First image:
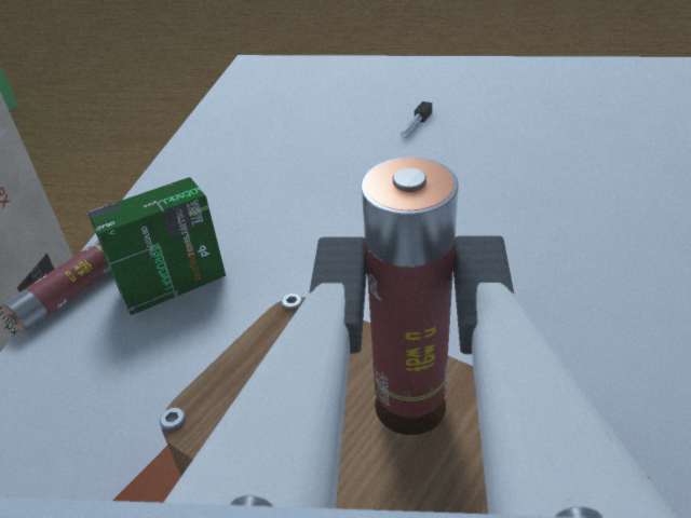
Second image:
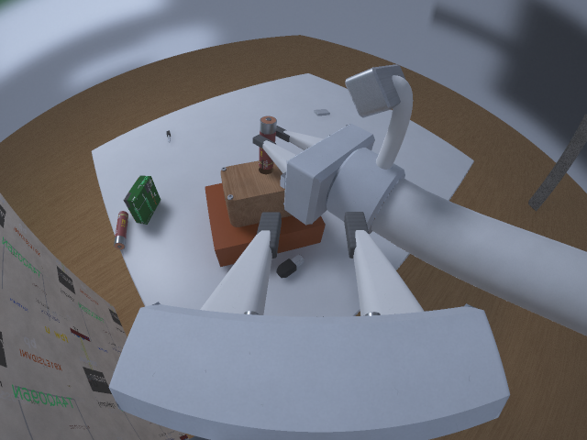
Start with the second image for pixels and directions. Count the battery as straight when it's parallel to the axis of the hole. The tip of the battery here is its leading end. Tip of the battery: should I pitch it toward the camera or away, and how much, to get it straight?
Toward, 2.3°
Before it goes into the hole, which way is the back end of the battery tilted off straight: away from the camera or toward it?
The back end is tilted 2.3° toward the camera.
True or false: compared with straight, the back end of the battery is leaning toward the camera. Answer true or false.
true
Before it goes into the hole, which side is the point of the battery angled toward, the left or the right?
It's angled toward the left.
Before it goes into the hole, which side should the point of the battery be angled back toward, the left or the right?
It should be angled back toward the right.
